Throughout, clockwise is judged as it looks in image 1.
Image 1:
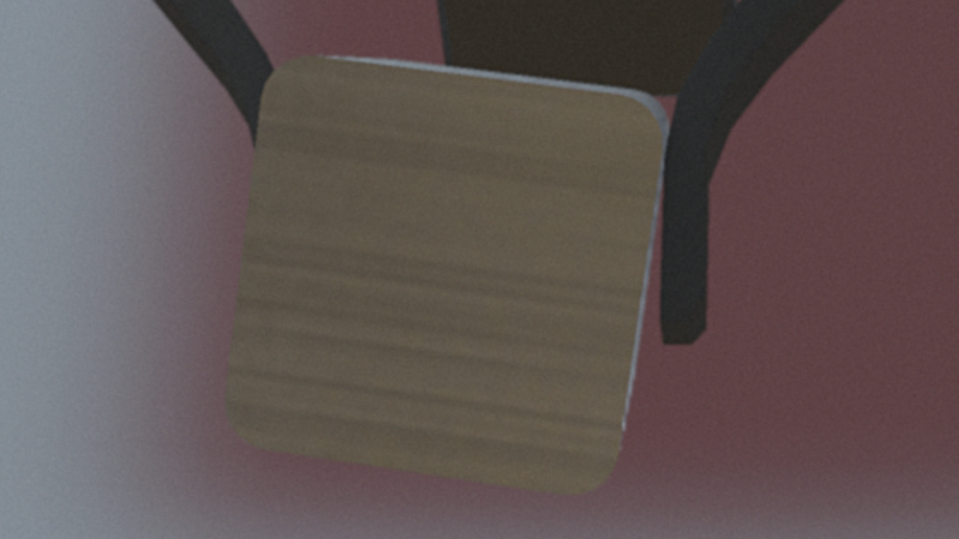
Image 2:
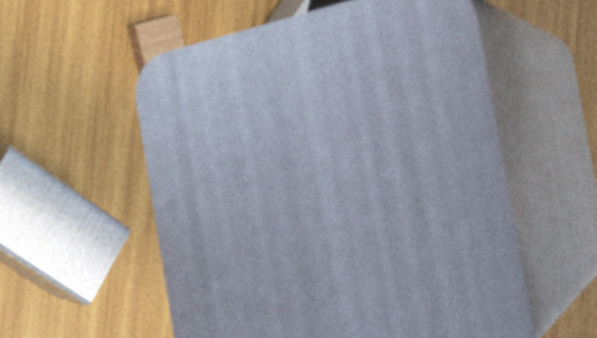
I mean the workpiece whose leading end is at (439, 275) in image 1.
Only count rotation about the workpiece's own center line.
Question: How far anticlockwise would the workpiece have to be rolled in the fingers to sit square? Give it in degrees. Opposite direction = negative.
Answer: 9
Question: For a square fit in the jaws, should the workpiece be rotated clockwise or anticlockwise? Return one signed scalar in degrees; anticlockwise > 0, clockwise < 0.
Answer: 9
